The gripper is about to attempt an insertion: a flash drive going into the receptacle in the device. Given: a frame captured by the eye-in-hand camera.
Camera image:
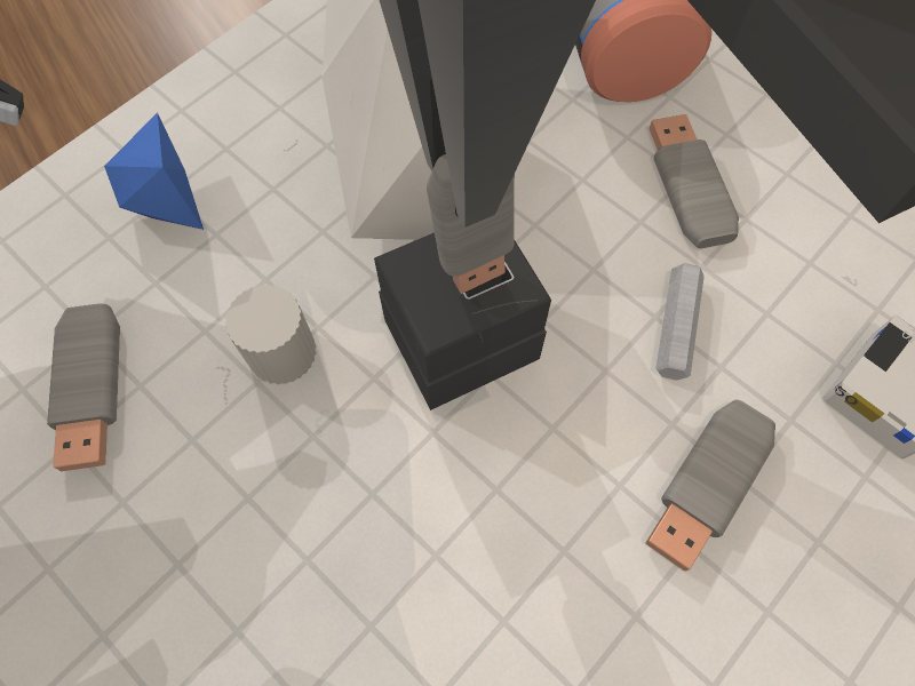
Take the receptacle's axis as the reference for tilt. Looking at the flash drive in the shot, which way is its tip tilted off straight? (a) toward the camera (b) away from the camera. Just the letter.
b
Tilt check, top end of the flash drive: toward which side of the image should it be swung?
Right
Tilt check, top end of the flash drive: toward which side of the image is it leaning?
Left
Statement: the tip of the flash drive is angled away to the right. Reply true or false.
true
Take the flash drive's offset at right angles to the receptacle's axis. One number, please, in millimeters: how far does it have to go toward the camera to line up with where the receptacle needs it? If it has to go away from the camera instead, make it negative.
-0.6 mm
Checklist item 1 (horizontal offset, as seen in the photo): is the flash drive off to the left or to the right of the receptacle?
Left
